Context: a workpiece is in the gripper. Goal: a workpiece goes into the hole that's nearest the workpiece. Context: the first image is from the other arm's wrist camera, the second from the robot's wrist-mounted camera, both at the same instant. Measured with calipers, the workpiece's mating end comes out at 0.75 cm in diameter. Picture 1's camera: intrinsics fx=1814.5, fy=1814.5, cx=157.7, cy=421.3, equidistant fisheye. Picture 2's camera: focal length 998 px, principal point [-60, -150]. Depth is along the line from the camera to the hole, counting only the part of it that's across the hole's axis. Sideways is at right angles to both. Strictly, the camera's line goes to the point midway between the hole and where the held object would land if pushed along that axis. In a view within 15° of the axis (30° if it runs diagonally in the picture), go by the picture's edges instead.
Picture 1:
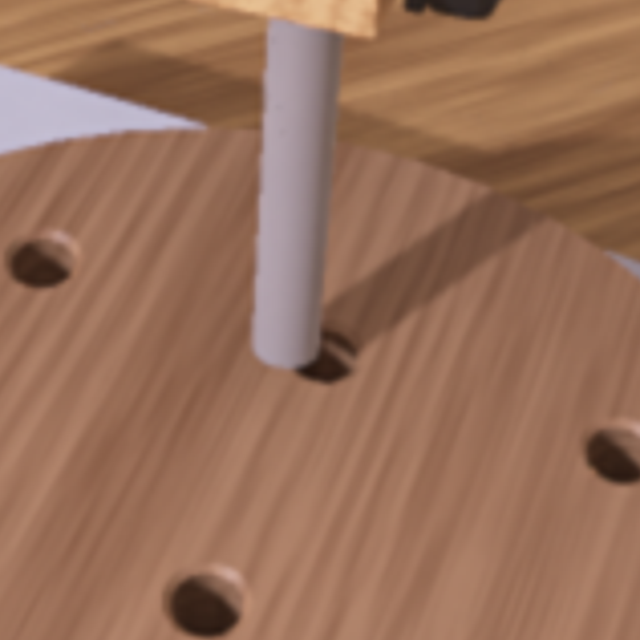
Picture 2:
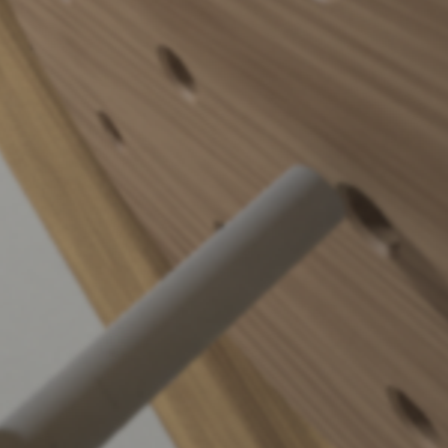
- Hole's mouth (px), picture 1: [324, 351]
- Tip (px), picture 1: [285, 345]
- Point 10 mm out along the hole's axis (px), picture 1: [331, 295]
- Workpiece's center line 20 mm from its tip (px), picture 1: [295, 202]
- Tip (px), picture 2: [316, 194]
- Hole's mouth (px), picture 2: [367, 220]
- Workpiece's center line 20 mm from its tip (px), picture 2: [192, 306]
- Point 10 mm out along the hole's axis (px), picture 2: [297, 270]
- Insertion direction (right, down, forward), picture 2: [0.86, -0.45, 0.24]
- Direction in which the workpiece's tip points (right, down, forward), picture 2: [0.80, -0.43, 0.42]
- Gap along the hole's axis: 3.3 mm
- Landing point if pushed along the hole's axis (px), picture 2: [338, 179]
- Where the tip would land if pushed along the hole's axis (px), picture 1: [284, 363]
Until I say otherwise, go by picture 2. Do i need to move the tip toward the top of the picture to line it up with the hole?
No
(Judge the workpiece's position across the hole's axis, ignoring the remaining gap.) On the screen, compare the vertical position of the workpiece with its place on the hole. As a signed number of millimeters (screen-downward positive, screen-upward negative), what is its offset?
-5.0 mm
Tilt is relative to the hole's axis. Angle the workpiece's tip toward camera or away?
toward
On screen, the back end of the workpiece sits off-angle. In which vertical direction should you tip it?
Up
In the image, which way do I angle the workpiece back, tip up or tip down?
Tip down
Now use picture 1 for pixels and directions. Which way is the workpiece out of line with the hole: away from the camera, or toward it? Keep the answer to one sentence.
It is out of line toward the camera.
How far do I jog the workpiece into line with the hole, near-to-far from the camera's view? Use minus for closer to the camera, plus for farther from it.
+2.3 mm
